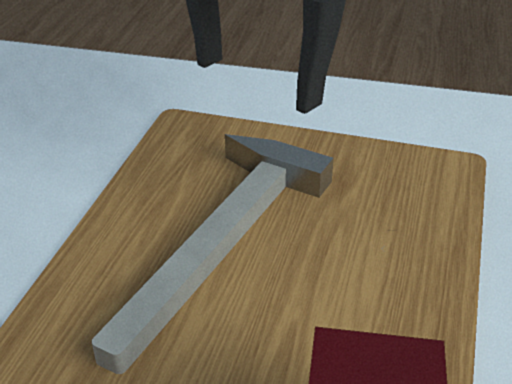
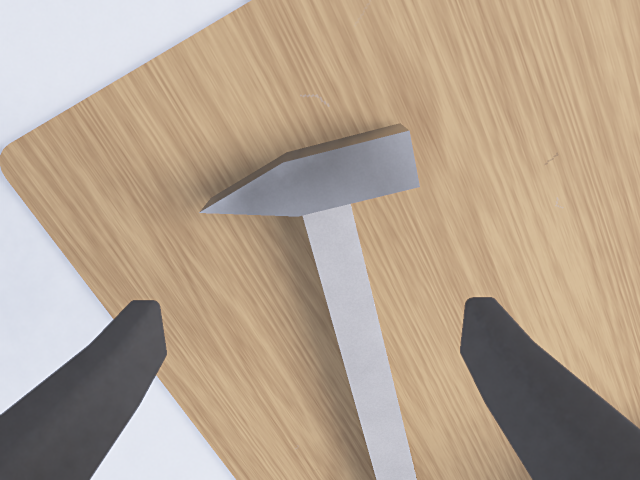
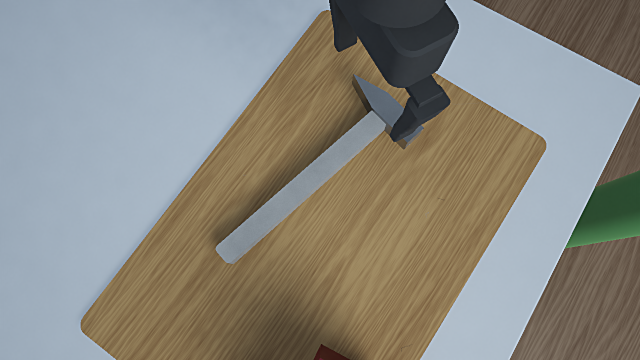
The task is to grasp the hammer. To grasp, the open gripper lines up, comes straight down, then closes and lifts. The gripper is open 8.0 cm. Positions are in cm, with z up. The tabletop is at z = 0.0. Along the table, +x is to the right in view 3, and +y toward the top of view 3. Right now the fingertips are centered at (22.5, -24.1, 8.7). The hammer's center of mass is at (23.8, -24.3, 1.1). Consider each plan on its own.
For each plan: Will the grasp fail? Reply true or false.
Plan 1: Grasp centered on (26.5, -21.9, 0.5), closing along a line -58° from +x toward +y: true
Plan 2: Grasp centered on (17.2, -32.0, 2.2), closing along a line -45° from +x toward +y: true
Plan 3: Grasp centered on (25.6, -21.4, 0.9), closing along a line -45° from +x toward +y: true
